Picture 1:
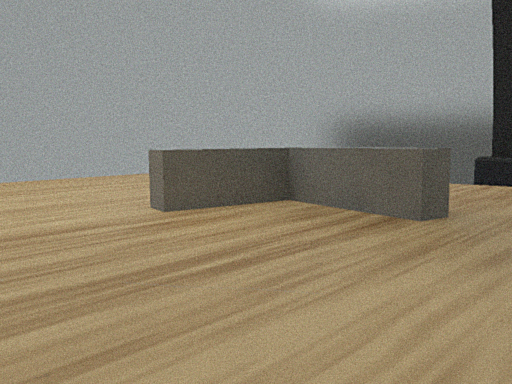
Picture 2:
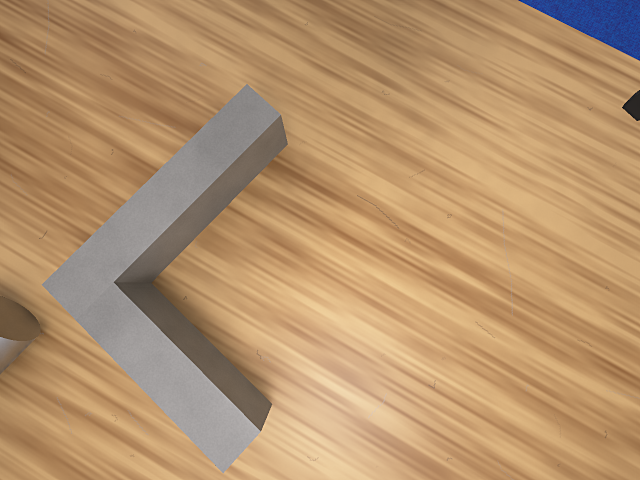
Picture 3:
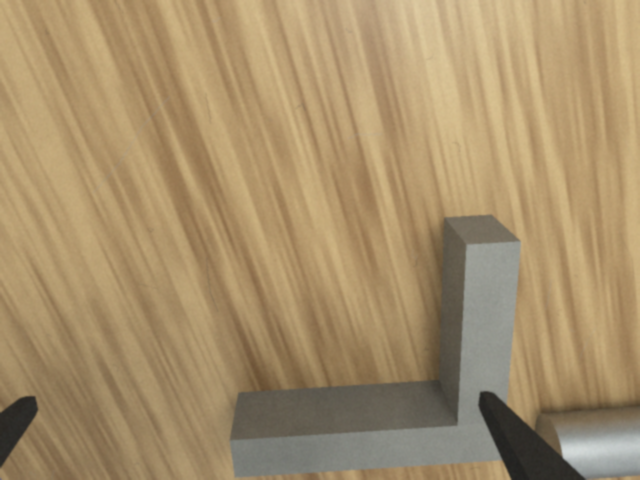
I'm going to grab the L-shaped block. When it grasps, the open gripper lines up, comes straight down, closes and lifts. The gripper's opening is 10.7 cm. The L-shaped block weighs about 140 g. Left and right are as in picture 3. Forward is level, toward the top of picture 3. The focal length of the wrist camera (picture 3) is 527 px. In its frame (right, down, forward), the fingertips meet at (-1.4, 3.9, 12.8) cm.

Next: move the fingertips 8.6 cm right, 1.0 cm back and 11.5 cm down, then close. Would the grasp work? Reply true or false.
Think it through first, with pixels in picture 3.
Open fingertips: (352, 255) and (583, 254)
Their height above the table: 0.4 cm
Way in: clear.
The fingers overlap it by 3.1 cm from their tips.
Width at the pads: 2.1 cm
Once gripped, the pads press on it head-on.
Weight: about 140 g
Center of mass: (407, 383), 6.6 cm horizontally from the middle of where it's gripped
The pads can hold that.
Answer: true

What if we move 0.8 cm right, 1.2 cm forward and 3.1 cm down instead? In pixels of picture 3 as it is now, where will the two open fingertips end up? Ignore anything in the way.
(107, 299) and (476, 297)

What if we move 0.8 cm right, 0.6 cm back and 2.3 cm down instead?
(107, 368) and (479, 365)
